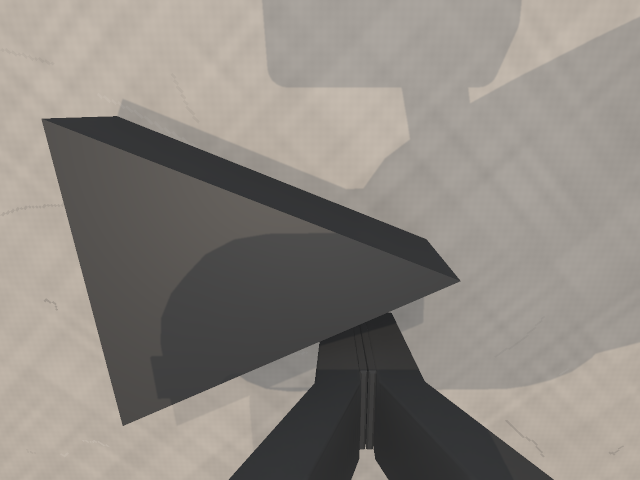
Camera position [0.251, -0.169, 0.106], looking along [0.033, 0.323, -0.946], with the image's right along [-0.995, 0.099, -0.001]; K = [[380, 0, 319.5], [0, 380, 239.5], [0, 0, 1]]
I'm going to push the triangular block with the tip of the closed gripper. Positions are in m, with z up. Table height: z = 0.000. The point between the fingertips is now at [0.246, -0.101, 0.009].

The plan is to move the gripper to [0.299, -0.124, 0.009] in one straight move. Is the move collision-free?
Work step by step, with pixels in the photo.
Path of the gripper's tip: [356, 347] to [167, 294]
Height above the table: 0.009 m to 0.009 m
After 0.006 m, a finger hits the triangular block at [296, 350].
Answer: No.
